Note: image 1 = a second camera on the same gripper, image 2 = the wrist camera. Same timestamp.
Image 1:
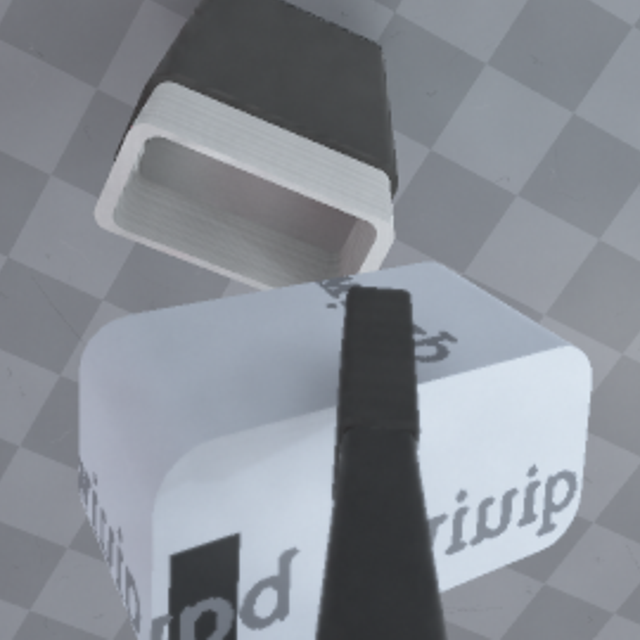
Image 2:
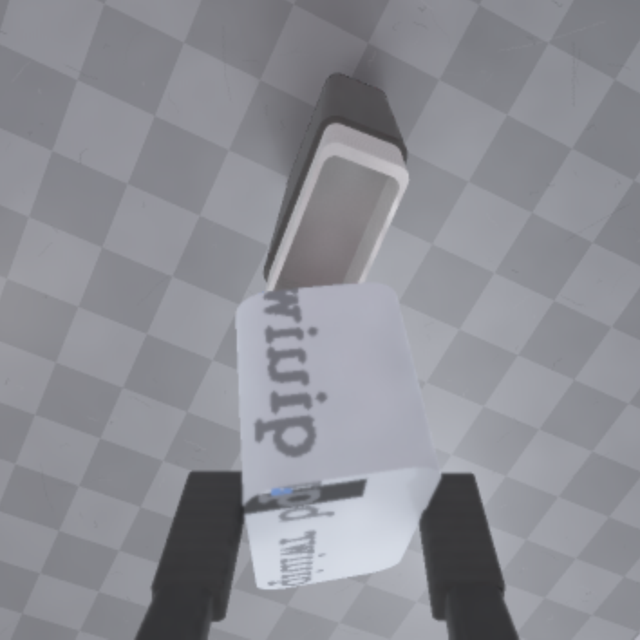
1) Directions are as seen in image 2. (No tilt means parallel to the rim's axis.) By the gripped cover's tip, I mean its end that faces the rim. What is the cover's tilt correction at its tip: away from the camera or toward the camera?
The tip needs 27.8° away from the camera.
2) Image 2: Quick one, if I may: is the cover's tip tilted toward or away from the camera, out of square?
Toward
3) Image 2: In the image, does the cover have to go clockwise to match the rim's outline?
Yes.
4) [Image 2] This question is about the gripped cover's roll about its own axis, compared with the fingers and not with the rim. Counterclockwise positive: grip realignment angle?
+2.4°
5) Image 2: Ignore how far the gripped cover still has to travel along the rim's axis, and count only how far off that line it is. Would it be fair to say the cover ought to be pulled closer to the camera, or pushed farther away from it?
pulled
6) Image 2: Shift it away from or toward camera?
Toward
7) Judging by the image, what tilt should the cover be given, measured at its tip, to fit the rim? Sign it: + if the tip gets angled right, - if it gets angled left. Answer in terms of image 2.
10.0°
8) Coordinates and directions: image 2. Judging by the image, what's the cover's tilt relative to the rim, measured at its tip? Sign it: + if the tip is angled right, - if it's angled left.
-10.0°
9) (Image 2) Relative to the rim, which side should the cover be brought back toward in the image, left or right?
Right
